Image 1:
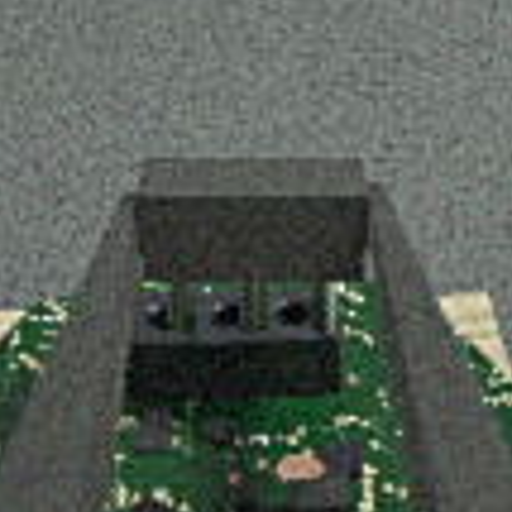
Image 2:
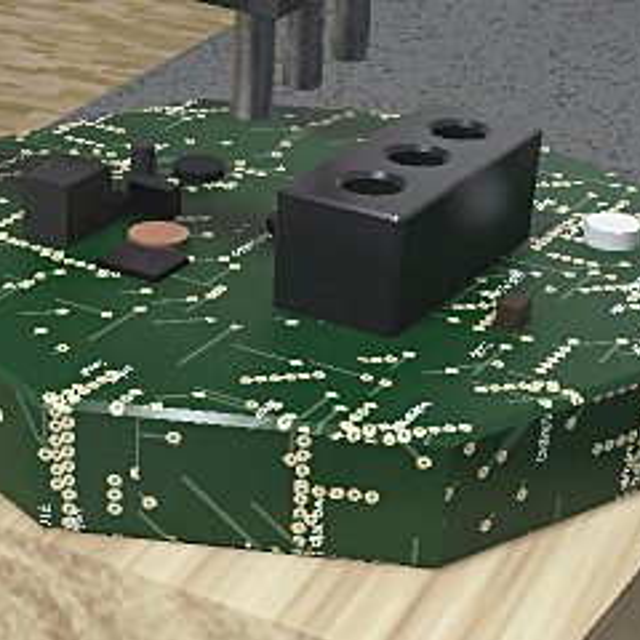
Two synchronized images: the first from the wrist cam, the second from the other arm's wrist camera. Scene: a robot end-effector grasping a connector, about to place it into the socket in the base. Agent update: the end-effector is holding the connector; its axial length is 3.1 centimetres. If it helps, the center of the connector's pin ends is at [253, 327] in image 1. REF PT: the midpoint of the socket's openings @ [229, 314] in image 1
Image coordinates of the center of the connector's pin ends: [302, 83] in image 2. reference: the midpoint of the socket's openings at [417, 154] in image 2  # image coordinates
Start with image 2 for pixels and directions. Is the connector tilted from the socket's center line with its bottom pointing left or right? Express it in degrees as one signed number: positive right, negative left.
0

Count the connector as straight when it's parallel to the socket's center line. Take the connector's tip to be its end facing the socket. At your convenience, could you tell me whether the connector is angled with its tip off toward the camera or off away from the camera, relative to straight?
Away

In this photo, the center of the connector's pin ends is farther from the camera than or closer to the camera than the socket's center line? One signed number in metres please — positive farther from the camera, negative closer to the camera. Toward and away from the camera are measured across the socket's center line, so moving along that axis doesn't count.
0.0017

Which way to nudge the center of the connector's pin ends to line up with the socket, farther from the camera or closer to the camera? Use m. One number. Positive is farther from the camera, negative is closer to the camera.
-0.0017

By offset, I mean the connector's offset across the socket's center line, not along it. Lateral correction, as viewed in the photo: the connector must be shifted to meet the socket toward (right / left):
Right

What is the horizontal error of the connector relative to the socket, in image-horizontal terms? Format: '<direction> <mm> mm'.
left 14.5 mm
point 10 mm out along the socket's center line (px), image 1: [225, 272]
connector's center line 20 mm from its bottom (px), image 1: [253, 232]
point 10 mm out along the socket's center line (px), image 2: [424, 72]
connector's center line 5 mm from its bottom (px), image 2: [304, 42]
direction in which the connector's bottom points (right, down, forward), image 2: [-0.04, 0.80, 0.60]
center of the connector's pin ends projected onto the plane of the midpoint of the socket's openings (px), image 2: [298, 143]
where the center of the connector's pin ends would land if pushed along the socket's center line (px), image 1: [256, 358]
